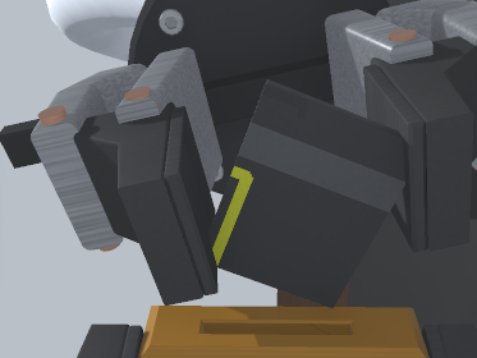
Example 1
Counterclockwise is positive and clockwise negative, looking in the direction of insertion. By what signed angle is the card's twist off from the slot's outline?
-5.7°
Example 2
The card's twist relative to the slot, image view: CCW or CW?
CW
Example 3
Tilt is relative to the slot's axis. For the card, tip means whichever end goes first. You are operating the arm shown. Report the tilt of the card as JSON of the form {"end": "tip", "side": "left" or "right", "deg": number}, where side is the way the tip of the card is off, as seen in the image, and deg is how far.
{"end": "tip", "side": "left", "deg": 20.0}
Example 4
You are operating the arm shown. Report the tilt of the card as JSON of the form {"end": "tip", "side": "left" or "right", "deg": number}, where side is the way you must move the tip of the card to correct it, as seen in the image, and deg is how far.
{"end": "tip", "side": "right", "deg": 20.0}
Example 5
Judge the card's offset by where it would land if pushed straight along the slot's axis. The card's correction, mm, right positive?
1.9 mm
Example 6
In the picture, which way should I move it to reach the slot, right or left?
right
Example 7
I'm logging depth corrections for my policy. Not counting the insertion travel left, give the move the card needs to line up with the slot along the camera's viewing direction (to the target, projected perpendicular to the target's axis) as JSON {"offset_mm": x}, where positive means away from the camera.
{"offset_mm": -6.2}
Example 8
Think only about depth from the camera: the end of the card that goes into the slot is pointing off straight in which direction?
Toward the camera
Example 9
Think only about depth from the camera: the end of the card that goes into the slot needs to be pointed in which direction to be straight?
Away from the camera
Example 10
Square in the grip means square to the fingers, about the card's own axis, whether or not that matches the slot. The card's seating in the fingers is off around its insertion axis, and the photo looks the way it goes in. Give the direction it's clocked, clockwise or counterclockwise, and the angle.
clockwise, 11.6°
